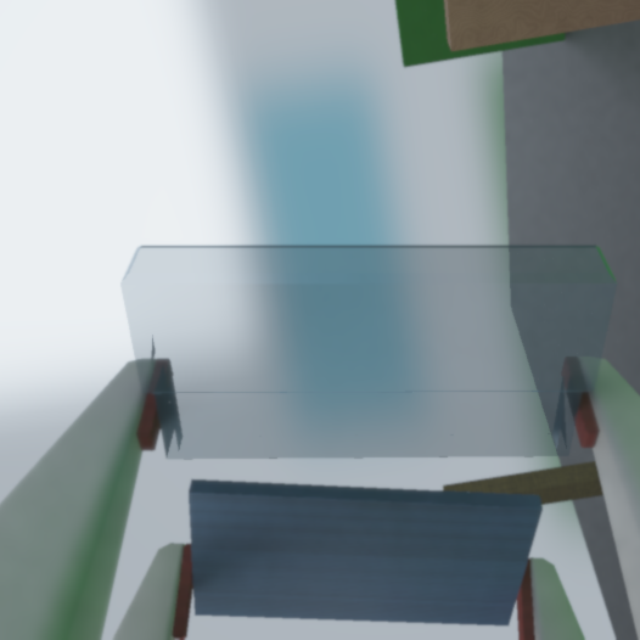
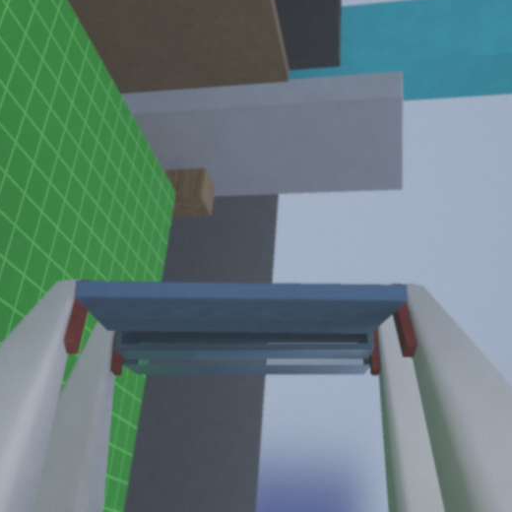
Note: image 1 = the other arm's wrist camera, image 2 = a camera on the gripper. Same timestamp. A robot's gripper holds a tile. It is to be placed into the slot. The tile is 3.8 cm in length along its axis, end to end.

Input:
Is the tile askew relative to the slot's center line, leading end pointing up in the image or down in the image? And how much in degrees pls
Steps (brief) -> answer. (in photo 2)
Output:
Leading end at (239, 326)
30 mm back along its center line: (241, 299)
If it were straight, that would be at (230, 297)
The difference has a component of 2.4 px down in the image
At about 4.5 px/mm, that's 2.4 / 4.5 = 0.5 mm
Its rear end leans asin(0.5 / 30) = 1° that way, so its leading end points up in the image
So: up, 1°

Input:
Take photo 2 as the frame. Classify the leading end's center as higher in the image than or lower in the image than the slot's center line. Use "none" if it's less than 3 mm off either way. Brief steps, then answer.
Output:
Leading end at (239, 326), slot at (242, 335)
Gap along the axis ≈ 13.2 mm
Pushed straight in, it lands at (242, 335)
Its miss has a component of 0.0 px up in the image
Scale that way ≈ 3.57 px/mm
Offset = 0.0 / 3.57 = 0.0 mm
So: none

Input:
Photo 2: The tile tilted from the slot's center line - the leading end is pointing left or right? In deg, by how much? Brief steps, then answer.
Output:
Leading end at (239, 326)
30 mm back along its center line: (241, 299)
If it were straight, that would be at (230, 297)
The difference has a component of 10.7 px right
At about 4.6 px/mm, that's 10.7 / 4.6 = 2.3 mm
Its rear end leans asin(2.3 / 30) = 4° that way, so its leading end points left
So: left, 4°

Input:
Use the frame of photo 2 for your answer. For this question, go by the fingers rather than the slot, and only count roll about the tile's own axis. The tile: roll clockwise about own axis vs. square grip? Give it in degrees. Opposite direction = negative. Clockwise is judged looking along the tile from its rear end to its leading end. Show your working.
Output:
Across its leading end, its midline runs from (108, 324) to (370, 327)
Square in the fingers, that would run from (108, 324) to (370, 327)
So it's rolled about 0°
So: 0
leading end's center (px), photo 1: (368, 493)
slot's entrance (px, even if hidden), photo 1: (368, 444)
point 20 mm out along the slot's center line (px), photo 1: (368, 516)
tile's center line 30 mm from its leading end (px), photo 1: (356, 591)
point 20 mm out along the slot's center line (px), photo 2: (237, 320)
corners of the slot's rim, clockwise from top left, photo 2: (121, 329), (366, 328), (367, 342), (120, 343)
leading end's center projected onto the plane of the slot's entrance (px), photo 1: (368, 444)

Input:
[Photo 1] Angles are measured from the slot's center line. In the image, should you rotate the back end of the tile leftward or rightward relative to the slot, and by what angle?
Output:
Rightward, 4°

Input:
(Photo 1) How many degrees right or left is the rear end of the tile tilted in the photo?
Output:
4° left.
